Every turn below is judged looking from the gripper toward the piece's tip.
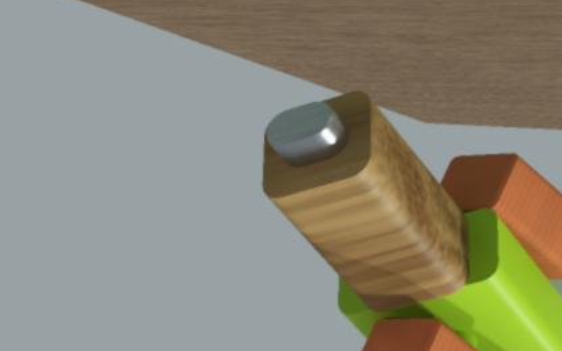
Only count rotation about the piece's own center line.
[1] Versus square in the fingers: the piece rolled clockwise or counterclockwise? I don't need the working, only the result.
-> Clockwise
